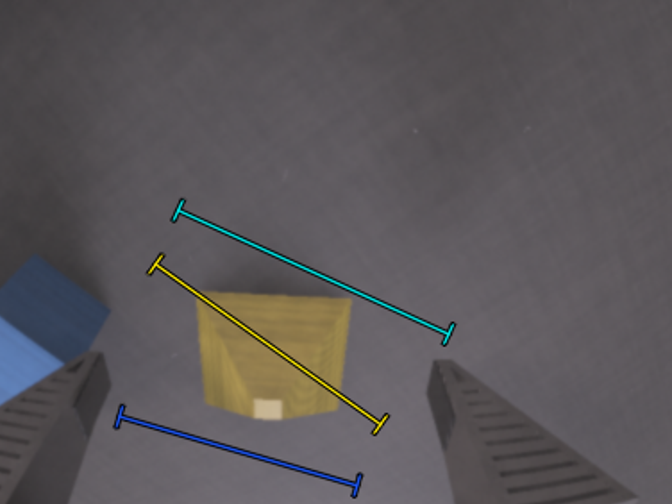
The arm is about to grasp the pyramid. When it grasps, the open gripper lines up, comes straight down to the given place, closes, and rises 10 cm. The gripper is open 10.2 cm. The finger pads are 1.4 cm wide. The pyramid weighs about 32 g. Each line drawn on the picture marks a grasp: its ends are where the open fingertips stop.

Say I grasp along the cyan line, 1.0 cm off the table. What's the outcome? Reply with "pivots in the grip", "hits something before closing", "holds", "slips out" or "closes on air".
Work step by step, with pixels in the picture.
Open fingertips: (178, 210) and (448, 334)
Way in: clear.
Between the pads: nothing. They close 1.2 cm to the side of it.
Answer: closes on air
